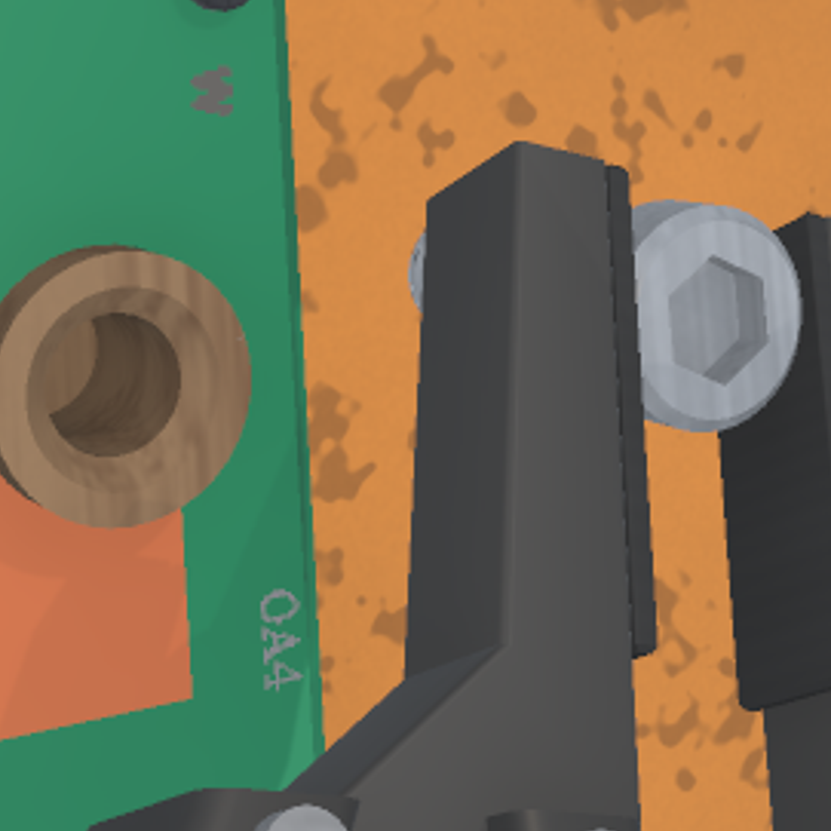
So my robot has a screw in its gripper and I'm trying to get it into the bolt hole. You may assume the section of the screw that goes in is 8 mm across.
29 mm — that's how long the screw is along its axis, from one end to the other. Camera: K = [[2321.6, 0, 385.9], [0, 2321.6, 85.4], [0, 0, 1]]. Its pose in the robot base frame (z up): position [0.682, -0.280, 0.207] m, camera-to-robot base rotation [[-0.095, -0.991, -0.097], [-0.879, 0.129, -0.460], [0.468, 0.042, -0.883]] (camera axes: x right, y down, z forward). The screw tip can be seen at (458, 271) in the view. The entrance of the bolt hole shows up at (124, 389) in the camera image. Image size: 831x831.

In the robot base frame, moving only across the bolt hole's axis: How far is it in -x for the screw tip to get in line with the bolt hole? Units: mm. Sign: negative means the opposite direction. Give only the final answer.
+3.6
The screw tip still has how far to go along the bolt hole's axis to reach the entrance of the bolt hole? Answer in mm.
1.2 mm
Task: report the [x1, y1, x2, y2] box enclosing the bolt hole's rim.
[55, 316, 192, 462]
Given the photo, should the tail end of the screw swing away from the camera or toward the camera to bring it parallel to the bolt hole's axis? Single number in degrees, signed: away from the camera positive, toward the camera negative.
+1.0
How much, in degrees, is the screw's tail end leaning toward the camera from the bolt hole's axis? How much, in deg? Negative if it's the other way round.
+1.0
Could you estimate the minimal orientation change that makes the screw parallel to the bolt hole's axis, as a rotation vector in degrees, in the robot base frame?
[0, -1, 0]
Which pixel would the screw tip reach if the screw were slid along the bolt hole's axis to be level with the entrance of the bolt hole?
(449, 269)
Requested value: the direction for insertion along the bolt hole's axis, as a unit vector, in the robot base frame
[0.00, 0.00, -1.00]
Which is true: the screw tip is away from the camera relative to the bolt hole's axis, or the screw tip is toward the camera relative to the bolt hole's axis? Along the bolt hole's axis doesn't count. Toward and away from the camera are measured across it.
away
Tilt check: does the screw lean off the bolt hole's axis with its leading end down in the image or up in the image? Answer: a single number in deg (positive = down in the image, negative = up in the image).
+1.0
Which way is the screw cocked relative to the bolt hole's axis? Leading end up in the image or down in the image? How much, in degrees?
down, 1.0°
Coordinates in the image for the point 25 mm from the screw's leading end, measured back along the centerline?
(677, 312)
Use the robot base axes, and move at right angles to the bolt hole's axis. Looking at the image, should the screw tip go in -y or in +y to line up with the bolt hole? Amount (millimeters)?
+y, 23.3 mm
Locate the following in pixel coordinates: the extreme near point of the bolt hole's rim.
(59, 371)
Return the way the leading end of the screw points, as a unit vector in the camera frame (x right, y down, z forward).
[-0.46, -0.02, 0.89]
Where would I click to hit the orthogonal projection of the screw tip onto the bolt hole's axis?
(132, 393)
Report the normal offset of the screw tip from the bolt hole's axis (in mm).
23.5 mm
